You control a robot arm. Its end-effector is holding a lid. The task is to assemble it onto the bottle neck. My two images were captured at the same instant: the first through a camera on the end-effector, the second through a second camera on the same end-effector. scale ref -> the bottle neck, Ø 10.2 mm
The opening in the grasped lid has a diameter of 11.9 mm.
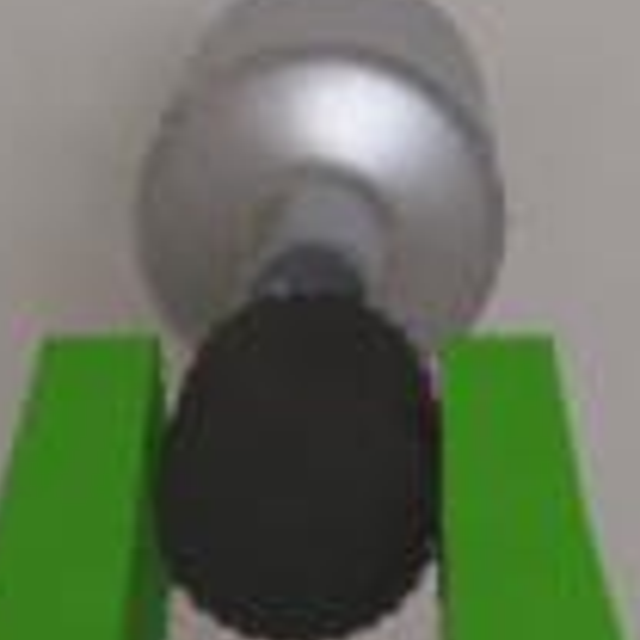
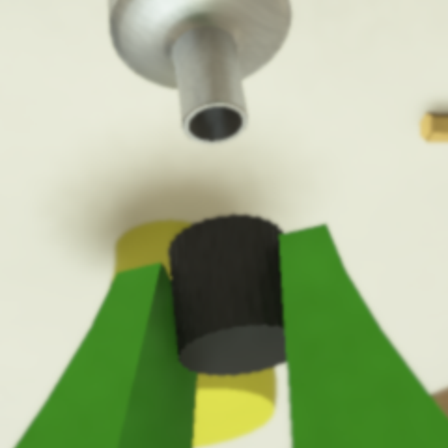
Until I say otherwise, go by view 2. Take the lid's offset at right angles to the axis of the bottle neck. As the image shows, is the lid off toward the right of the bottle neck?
No
